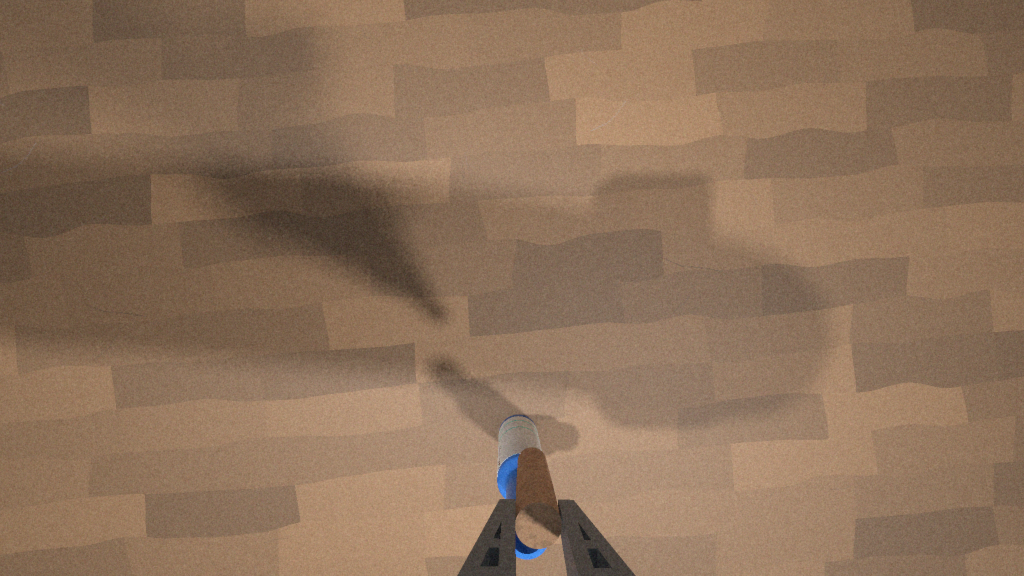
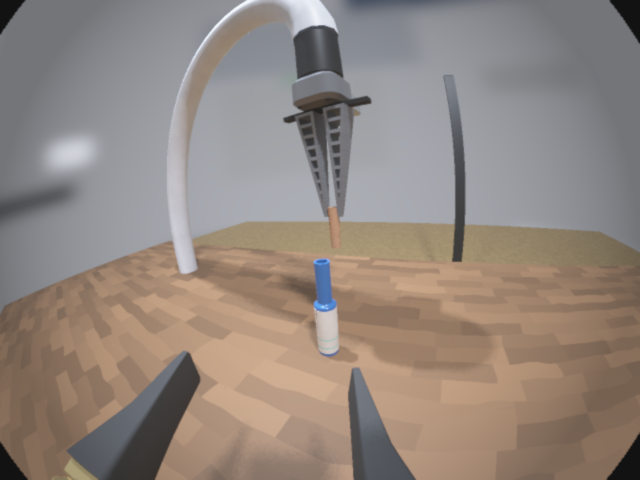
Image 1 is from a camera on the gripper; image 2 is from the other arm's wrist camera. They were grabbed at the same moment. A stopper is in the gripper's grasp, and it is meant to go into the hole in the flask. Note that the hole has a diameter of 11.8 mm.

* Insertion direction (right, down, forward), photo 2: [0.08, 0.97, 0.25]
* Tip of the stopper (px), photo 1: (531, 461)
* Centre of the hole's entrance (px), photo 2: (321, 261)
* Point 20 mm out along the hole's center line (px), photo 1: (530, 573)
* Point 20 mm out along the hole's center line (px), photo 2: (320, 242)
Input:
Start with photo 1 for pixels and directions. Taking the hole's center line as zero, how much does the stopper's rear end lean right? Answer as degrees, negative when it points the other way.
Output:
-1
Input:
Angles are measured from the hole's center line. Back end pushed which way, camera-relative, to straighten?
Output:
Away from the camera.
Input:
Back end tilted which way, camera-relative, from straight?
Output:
Toward the camera.
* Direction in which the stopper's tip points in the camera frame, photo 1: [0.00, -0.01, 1.00]
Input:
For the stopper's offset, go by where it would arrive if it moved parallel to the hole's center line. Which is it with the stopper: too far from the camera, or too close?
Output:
Too close to the camera, 31.0 mm.
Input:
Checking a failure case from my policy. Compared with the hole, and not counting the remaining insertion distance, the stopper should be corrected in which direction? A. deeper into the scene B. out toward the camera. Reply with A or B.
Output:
A
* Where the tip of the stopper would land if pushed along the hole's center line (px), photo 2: (336, 252)
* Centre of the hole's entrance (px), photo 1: (527, 538)
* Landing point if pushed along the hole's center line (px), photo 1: (531, 455)
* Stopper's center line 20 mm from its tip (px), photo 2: (334, 229)
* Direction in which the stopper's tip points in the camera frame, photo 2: [0.09, 0.97, 0.21]
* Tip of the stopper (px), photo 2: (336, 247)
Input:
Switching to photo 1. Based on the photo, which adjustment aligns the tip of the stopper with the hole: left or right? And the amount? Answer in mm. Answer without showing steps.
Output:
4.8 mm left
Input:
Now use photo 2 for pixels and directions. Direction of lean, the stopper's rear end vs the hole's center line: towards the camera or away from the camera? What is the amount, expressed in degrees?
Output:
2° away
